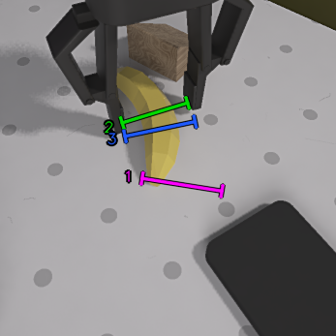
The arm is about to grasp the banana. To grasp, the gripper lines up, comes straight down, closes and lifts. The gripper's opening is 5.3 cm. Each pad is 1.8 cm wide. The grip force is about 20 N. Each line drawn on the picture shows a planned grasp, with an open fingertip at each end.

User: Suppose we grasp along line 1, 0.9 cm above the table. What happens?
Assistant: A finger catches its edge, and pushes it aside.
